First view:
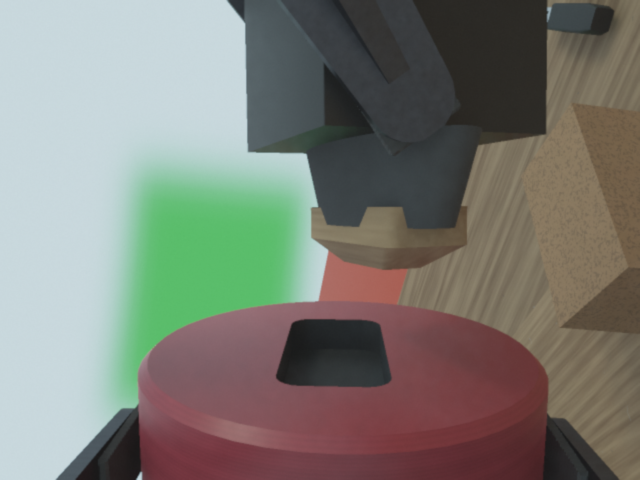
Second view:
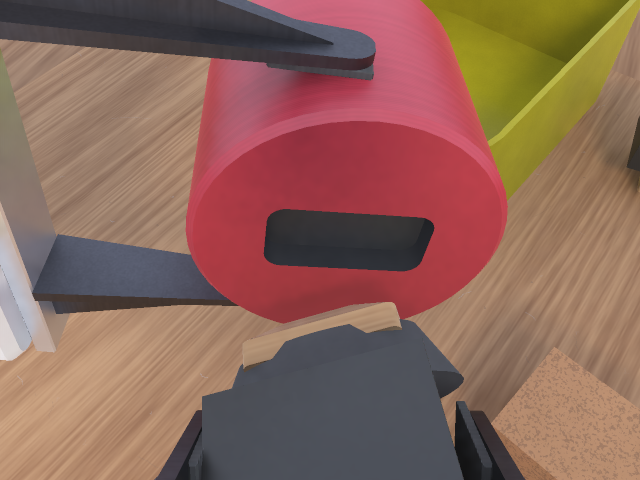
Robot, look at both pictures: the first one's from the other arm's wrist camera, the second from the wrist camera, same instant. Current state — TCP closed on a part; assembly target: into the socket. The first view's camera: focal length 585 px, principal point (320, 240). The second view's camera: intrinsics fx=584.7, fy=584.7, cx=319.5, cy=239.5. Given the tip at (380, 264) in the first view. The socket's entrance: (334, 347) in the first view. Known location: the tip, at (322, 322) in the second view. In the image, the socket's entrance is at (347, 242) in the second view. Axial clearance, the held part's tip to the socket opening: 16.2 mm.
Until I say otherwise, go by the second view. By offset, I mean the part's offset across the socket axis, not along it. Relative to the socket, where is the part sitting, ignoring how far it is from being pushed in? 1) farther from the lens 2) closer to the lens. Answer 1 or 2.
1
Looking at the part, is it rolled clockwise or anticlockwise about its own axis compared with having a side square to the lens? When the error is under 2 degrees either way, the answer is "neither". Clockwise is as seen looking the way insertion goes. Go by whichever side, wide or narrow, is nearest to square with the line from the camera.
anticlockwise
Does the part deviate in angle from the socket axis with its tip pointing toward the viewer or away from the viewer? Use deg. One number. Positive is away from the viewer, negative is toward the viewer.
0
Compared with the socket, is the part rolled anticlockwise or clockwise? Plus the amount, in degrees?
24 degrees anticlockwise
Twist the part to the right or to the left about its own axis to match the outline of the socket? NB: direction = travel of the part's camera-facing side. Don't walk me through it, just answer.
right
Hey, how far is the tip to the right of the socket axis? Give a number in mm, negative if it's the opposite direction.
-6.7
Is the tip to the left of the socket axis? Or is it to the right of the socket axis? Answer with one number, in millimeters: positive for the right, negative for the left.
-6.7
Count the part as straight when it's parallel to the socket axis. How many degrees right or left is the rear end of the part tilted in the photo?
5° right.
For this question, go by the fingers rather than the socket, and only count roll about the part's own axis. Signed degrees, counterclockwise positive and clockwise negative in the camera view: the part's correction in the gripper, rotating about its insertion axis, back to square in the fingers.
-15°
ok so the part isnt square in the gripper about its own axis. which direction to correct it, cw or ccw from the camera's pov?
cw
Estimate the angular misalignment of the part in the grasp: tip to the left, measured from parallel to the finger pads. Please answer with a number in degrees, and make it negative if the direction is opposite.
8
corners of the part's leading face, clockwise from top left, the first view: (342, 261), (376, 259), (423, 267), (384, 270)
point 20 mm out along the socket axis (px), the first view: (335, 236)
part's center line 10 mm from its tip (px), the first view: (379, 203)
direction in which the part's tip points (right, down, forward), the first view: [0.01, 1.00, 0.06]
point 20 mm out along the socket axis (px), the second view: (355, 319)
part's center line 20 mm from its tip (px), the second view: (336, 412)
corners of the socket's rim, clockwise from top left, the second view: (267, 207), (438, 218), (417, 272), (262, 264)
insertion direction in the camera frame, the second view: [-0.04, -0.74, 0.67]
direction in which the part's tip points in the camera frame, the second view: [-0.13, -0.73, 0.67]
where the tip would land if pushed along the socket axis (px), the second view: (318, 262)
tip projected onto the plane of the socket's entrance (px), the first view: (378, 358)
